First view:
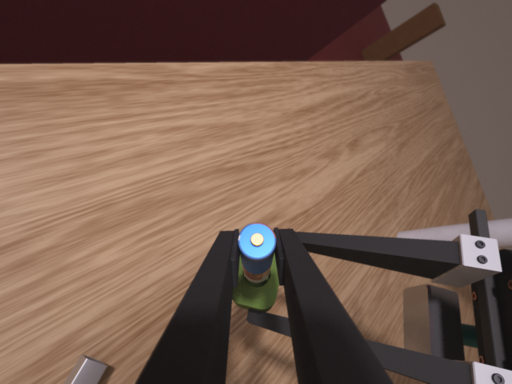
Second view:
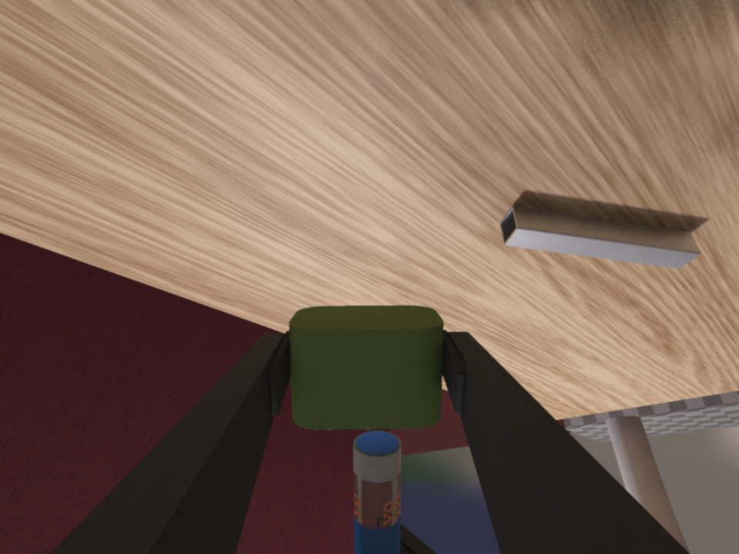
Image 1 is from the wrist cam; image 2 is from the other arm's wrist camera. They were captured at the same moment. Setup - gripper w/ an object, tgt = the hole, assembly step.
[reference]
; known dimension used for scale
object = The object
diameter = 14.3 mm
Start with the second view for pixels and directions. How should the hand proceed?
It's lined up and straight, so push it straight in.
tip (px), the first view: (256, 268)
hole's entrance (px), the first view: (256, 272)
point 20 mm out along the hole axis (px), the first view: (256, 264)
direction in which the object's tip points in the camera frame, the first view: [0.00, 0.46, 0.89]
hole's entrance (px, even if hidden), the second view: (375, 404)
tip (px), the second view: (377, 442)
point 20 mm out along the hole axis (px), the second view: (375, 467)
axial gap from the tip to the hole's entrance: 11.8 mm
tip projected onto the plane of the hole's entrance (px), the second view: (377, 404)
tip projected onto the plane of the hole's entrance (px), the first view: (256, 273)

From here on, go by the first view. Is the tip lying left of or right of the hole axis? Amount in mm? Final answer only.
0.0 mm
